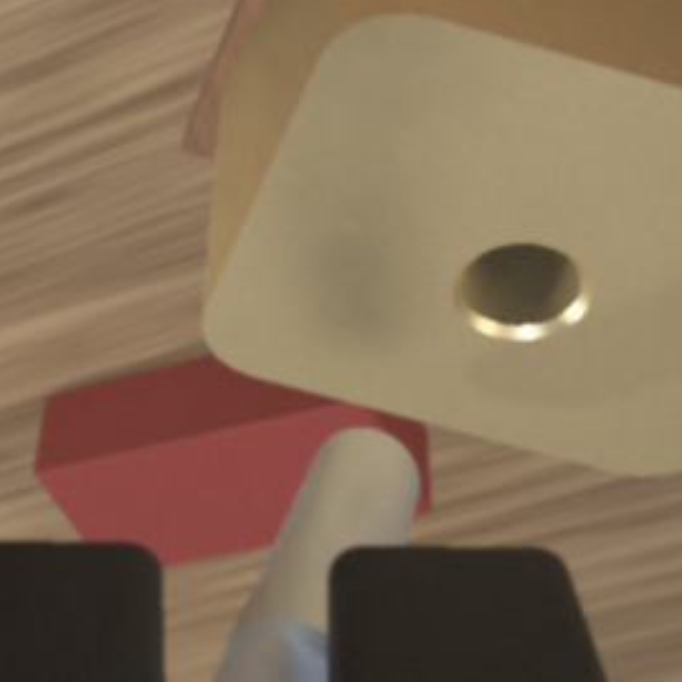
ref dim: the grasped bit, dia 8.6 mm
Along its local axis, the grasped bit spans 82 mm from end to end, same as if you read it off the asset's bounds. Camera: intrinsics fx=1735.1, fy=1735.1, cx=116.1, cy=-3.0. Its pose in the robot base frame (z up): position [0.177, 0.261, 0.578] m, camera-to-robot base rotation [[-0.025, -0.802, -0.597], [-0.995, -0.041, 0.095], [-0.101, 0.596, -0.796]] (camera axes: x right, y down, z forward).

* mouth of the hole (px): [521, 292]
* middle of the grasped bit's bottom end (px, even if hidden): [366, 476]
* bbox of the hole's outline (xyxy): [461, 249, 582, 333]
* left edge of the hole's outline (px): [461, 294]
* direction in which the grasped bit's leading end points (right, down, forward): [0.27, -0.08, 0.96]
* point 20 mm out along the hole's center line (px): [546, 503]
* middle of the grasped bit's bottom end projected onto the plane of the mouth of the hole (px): [365, 396]

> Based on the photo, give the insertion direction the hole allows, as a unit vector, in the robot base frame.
[0.00, 0.00, -1.00]

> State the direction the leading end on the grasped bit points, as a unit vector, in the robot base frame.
[-0.51, -0.17, -0.84]

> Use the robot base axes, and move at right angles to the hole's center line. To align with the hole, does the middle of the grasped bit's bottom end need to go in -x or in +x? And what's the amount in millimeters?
13.5 mm +x

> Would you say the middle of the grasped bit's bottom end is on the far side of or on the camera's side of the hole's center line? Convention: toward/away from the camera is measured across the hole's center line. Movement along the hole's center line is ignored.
far side

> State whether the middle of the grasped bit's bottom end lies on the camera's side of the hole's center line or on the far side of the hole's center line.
far side

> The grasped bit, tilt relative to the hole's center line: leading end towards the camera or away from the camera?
away

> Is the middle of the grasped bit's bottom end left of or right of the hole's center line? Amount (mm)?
13.0 mm left

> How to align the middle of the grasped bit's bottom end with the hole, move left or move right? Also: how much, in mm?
13.0 mm right

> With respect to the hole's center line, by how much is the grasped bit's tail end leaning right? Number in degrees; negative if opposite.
-6

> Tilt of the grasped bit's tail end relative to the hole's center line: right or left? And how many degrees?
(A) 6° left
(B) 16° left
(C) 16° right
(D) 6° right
A
